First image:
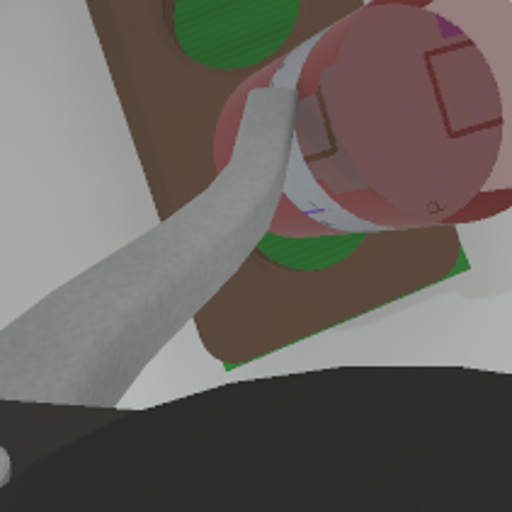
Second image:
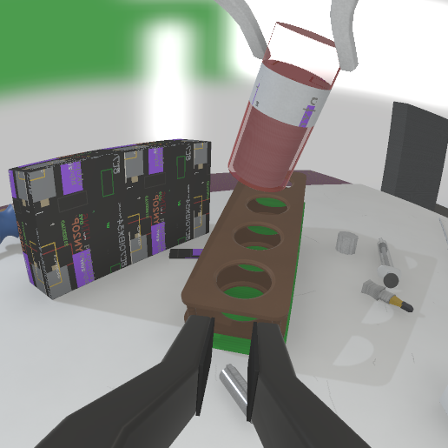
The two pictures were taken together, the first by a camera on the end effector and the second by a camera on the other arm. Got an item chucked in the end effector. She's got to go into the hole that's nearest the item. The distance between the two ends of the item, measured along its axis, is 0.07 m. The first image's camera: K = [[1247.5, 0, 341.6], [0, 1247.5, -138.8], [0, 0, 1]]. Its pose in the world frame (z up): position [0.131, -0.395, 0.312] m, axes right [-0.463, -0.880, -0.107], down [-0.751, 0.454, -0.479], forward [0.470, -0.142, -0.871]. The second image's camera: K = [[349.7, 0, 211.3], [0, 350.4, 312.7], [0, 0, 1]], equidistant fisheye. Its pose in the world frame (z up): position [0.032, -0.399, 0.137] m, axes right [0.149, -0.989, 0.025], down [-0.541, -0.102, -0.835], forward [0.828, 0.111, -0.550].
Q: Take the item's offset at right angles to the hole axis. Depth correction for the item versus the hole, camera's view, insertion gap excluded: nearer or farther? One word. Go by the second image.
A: nearer
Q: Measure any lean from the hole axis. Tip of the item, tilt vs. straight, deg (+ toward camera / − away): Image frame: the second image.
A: -9.0°
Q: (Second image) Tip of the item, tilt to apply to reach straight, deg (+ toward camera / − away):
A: 9.0°
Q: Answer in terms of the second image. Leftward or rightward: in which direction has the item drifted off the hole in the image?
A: Rightward
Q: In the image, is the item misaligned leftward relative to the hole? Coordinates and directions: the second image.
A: No
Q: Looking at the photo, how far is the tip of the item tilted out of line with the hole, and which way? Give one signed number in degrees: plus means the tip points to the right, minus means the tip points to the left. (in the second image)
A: -16.3°
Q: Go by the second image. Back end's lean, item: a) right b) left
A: a
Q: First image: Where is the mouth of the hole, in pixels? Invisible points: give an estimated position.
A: [303, 194]
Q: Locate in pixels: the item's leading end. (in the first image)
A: [296, 148]
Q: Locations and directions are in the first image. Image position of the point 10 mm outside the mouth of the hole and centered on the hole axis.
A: [300, 192]
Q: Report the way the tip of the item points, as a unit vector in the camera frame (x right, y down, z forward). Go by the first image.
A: [-0.29, 0.30, 0.91]
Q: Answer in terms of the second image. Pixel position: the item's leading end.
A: [257, 174]
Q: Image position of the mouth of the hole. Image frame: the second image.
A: [244, 277]
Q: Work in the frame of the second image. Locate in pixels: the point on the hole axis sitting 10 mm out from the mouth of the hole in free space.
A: [244, 263]
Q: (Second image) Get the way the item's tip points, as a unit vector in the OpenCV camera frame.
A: [-0.23, 0.54, 0.81]
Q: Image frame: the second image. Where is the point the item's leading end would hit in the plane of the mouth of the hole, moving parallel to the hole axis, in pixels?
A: [252, 274]
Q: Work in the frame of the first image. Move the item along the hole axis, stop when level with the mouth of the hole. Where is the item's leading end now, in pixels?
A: [314, 169]
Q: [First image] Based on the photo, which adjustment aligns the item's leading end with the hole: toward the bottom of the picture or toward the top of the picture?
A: Down
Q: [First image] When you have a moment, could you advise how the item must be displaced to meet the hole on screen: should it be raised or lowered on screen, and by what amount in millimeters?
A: Lowered, 5.2 mm
